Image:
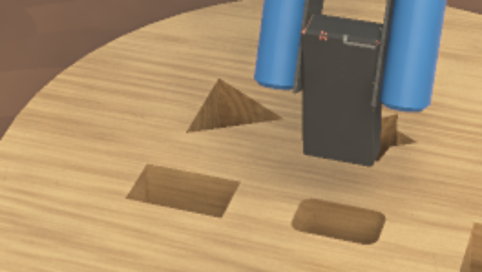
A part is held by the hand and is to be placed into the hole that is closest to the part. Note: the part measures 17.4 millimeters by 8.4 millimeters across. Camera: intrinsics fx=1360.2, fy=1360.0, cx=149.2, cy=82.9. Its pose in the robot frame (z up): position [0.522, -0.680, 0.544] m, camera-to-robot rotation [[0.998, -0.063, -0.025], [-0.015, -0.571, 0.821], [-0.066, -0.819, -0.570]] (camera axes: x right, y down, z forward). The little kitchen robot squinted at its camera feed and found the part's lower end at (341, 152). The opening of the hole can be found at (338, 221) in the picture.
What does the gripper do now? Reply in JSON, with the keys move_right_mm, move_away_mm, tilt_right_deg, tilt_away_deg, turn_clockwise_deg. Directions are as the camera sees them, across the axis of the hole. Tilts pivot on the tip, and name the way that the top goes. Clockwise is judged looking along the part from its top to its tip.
{"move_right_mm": -0.5, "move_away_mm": -1.6, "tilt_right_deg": 0, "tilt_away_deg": 0, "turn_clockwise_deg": 0}

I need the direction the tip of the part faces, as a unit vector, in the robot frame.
[0.00, 0.00, -1.00]

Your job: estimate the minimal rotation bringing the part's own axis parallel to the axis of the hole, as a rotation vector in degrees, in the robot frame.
[0, 0, 0]

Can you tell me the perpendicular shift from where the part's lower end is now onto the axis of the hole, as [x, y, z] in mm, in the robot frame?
[-0.7, -1.5, 0.0]

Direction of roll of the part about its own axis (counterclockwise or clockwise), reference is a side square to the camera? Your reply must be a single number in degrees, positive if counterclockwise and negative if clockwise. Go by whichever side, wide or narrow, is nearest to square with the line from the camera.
-14
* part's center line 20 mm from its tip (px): (342, 84)
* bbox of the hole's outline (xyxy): [291, 199, 385, 244]
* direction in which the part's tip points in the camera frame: [0.07, 0.82, 0.57]
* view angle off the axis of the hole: 49 degrees

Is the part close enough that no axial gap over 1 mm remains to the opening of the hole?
no
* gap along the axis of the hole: 20.4 mm
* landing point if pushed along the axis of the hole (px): (340, 217)
